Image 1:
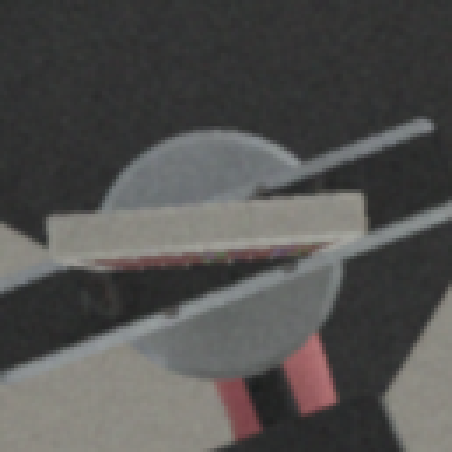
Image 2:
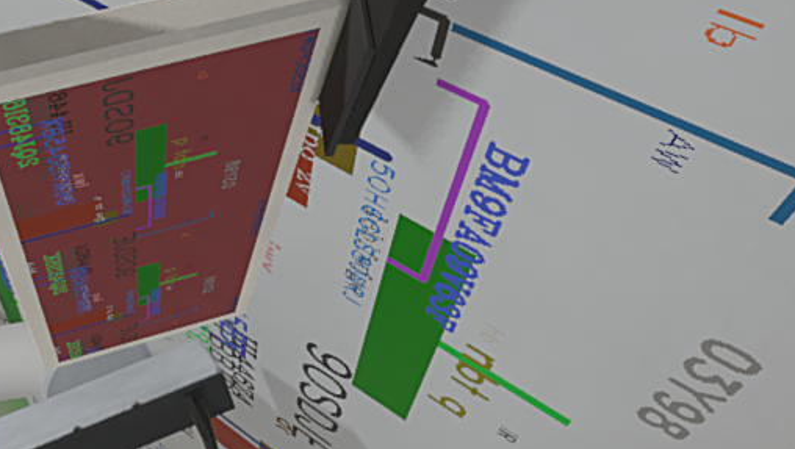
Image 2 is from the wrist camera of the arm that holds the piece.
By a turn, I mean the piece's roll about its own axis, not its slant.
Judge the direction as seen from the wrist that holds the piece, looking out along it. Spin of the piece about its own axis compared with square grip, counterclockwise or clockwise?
Counterclockwise
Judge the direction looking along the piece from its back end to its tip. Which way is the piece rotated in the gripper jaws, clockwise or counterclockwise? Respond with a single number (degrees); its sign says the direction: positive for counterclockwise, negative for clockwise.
16
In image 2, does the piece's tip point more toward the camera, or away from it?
Away
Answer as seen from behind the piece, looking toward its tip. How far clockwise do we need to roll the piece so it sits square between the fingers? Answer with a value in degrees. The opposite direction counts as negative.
16
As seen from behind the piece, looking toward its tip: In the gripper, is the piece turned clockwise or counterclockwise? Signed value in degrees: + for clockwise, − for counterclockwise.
-16
